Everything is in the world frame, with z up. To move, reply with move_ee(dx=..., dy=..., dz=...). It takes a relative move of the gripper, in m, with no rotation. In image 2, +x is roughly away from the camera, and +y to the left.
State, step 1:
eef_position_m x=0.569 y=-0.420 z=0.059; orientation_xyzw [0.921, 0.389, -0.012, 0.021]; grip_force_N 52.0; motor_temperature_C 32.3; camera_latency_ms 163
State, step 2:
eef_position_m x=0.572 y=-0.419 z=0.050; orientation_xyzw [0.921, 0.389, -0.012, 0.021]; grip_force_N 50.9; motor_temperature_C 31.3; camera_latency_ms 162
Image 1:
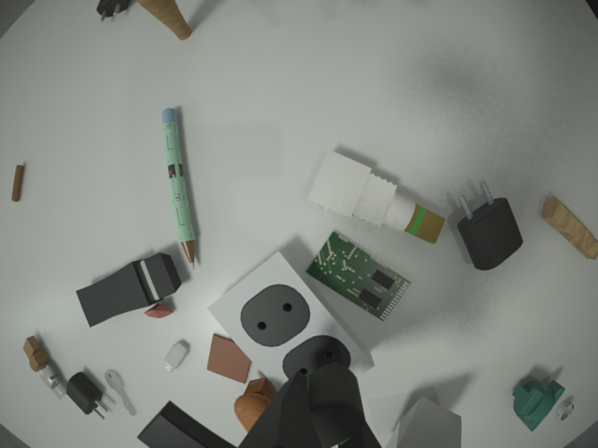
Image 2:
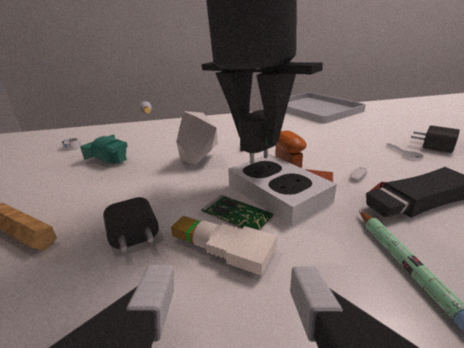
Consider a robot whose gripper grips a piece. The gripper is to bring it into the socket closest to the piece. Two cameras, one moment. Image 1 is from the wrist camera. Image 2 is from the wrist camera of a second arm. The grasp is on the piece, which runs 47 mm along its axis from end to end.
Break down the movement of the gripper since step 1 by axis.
x=0.003 y=0.001 z=-0.009

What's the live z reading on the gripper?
0.050
